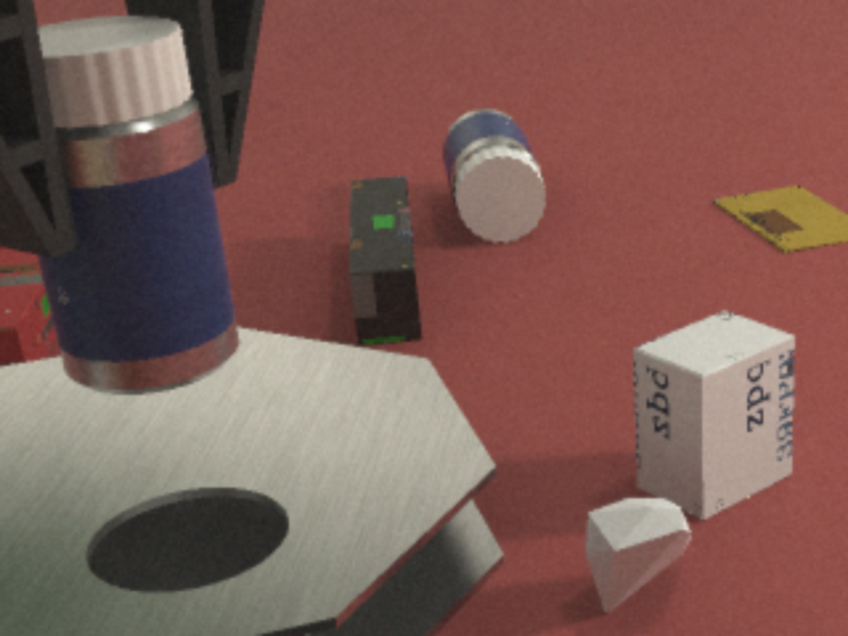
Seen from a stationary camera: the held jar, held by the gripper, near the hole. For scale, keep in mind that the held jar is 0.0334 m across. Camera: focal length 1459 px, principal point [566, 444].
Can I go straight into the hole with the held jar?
Yes. It's lined up and straight, so guide it straight in.
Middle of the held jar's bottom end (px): [154, 361]
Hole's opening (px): [188, 536]
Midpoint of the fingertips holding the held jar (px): [124, 212]
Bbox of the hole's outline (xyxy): [86, 487, 288, 592]
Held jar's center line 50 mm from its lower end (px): [102, 108]
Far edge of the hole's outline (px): [179, 491]
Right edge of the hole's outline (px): [288, 516]
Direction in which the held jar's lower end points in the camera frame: [0.05, 0.88, 0.47]
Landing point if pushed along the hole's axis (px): [190, 537]
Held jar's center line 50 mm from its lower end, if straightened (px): [102, 108]
